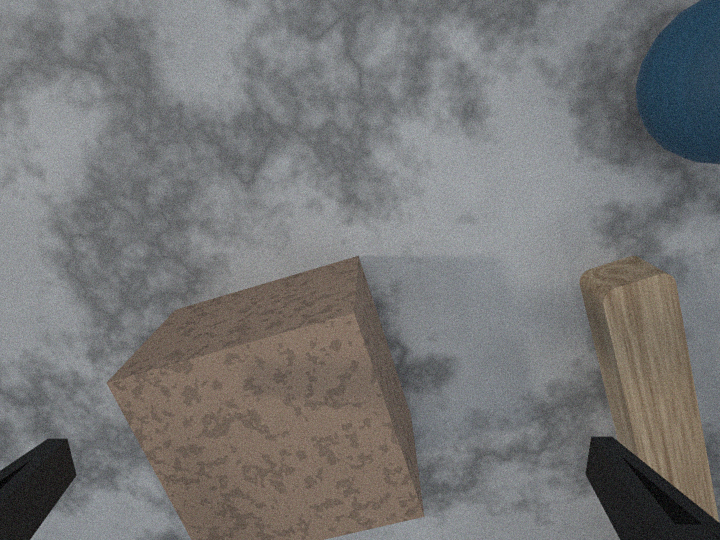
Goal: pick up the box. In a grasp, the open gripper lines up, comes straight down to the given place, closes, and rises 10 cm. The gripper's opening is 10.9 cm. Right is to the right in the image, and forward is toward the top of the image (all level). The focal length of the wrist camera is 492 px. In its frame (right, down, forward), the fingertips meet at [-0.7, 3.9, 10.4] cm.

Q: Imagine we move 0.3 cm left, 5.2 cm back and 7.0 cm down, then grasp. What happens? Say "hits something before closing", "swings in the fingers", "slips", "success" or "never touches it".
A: success

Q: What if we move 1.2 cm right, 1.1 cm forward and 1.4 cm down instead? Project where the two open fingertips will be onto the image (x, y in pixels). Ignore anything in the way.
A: [150, 377] and [625, 373]

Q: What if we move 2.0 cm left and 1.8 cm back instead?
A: [0, 522] and [484, 522]

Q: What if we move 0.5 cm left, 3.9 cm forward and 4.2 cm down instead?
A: [114, 232] and [523, 226]

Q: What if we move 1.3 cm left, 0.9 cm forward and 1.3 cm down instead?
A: [43, 385] and [514, 382]

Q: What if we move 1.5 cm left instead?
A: [0, 456] and [513, 454]
